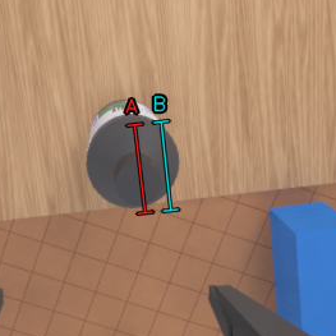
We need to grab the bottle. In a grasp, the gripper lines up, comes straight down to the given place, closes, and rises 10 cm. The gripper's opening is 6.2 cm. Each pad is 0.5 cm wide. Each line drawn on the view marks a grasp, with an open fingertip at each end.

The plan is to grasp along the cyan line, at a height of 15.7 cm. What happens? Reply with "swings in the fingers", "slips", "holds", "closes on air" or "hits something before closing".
slips
